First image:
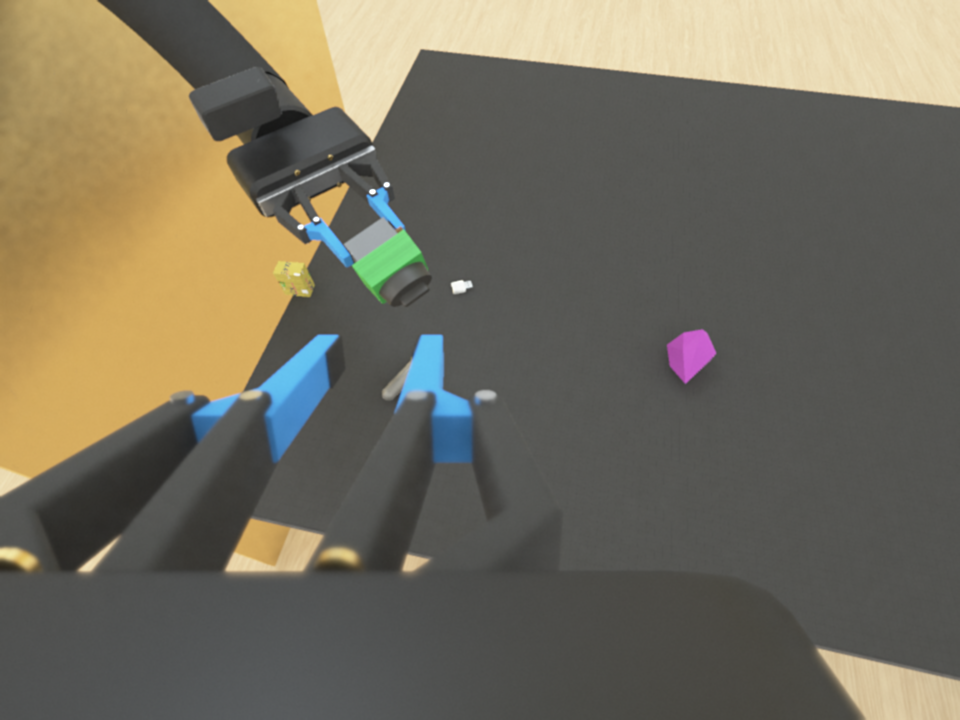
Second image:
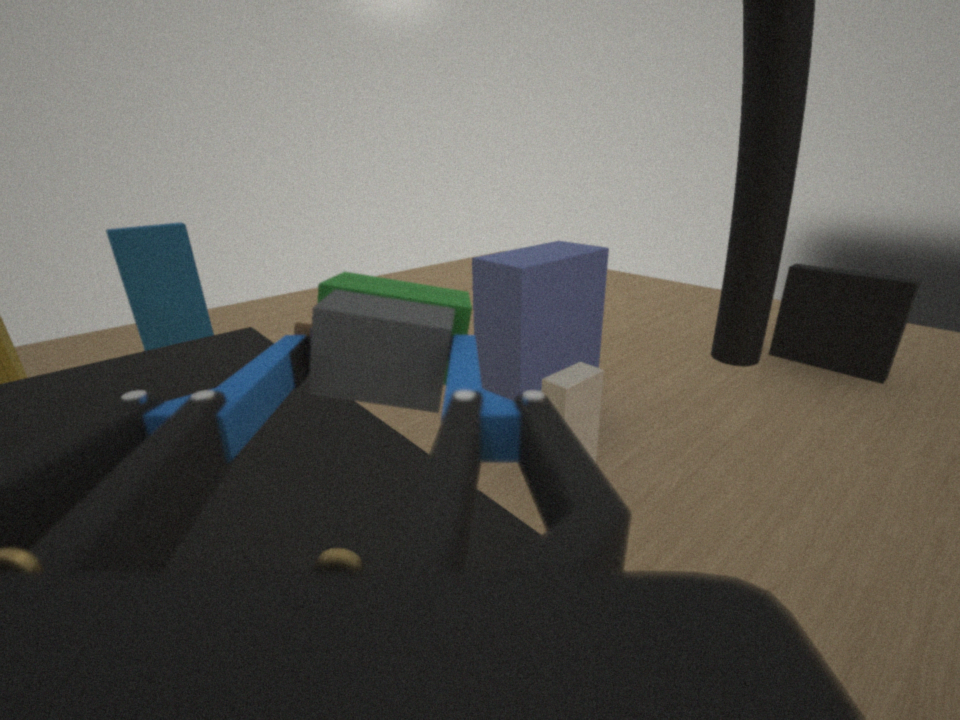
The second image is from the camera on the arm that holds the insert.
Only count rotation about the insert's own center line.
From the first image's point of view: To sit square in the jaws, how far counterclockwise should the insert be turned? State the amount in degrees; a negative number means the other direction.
-9.5
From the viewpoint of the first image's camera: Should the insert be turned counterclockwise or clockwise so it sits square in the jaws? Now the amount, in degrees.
clockwise, 9.5 degrees
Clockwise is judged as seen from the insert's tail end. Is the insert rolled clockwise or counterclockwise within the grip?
clockwise
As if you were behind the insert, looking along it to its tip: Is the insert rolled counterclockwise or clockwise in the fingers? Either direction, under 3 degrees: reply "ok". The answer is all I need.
clockwise
